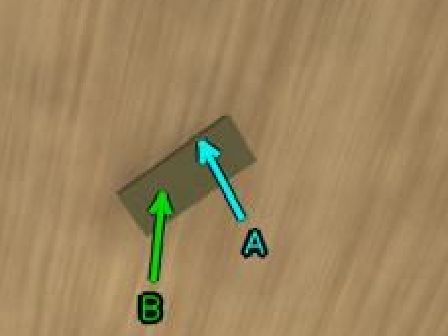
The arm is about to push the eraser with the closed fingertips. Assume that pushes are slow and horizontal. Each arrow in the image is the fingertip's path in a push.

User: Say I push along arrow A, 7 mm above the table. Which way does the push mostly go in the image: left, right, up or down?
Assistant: up

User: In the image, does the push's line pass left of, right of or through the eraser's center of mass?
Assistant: Right of it

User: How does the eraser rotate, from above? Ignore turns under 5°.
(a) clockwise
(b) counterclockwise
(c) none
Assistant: b
